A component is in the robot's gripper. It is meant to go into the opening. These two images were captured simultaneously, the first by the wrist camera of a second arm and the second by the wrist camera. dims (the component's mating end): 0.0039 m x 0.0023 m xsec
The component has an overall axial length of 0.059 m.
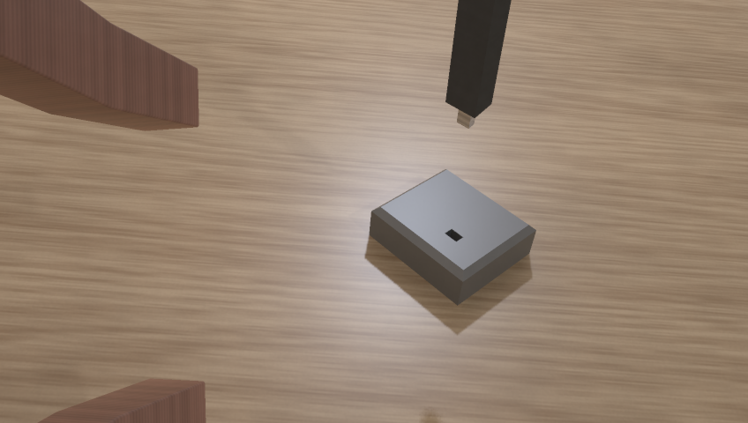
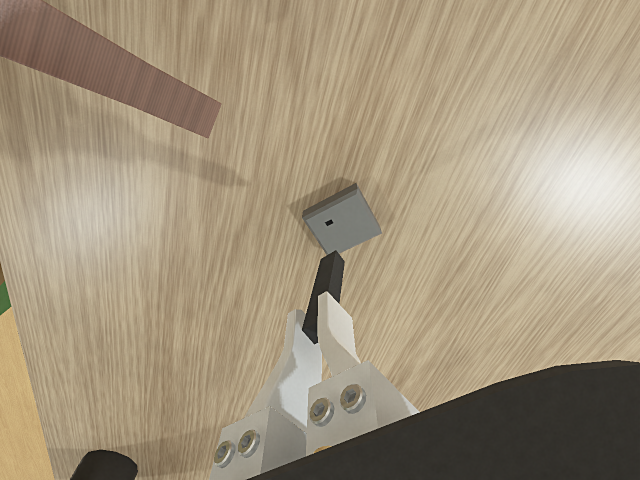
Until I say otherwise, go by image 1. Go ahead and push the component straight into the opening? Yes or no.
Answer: No. Swing the component's back end 8° away from the camera, pivoting on its tip. Roll it 7° clockwise, as seen from its back end. Move the component 2.8 mm right and 1.0 mm toward the camera. Then slide it straight in.

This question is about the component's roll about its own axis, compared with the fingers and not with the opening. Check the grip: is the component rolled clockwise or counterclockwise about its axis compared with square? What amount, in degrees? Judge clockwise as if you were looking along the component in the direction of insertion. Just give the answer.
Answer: 0°
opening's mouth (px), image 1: (453, 235)
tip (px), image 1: (465, 123)
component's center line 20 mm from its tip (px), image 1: (475, 60)
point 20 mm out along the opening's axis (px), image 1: (464, 182)
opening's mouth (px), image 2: (329, 222)
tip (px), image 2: (334, 253)
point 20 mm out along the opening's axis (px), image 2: (329, 239)
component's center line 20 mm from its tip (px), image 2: (329, 274)
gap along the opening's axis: 38.5 mm
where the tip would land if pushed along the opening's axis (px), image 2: (332, 219)
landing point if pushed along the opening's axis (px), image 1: (444, 231)
